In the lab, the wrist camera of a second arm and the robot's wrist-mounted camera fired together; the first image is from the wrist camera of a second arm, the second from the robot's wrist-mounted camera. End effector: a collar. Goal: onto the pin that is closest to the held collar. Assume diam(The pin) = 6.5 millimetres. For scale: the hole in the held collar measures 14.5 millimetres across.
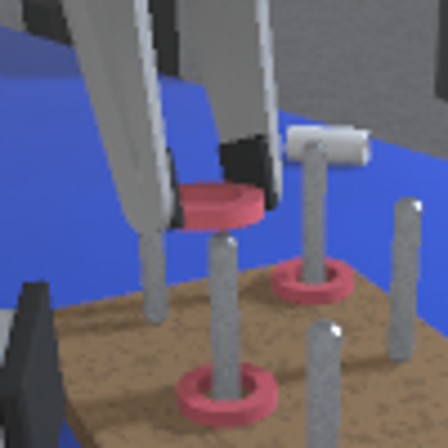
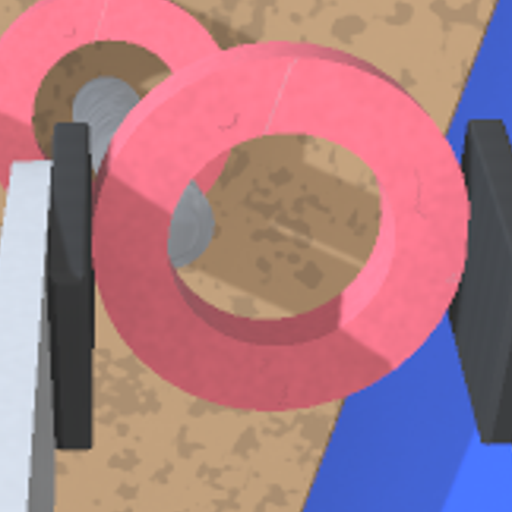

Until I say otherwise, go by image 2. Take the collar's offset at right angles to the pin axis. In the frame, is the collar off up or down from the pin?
up
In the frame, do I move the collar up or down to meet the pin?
down
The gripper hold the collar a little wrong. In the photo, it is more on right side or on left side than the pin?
Right side
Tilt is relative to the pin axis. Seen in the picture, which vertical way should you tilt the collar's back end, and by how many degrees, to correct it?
Up, 4°
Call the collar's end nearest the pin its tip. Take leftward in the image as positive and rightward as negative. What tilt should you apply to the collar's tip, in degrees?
4°
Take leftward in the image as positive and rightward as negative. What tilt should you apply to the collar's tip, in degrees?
4°
